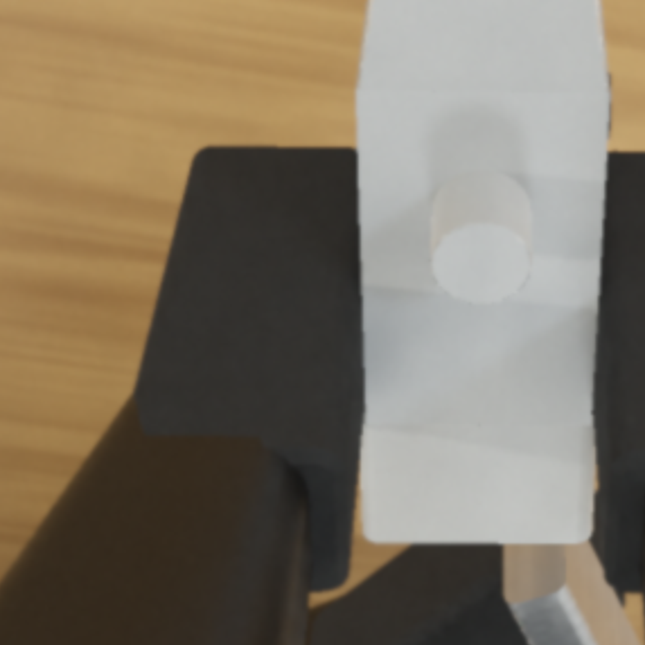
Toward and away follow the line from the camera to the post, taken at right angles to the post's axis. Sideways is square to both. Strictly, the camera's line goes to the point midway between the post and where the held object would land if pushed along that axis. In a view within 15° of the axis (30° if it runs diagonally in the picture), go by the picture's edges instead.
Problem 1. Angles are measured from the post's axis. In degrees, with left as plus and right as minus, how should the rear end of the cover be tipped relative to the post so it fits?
+20.6°

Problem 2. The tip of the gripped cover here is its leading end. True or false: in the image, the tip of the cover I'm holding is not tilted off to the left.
False

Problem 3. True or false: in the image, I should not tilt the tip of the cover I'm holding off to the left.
True
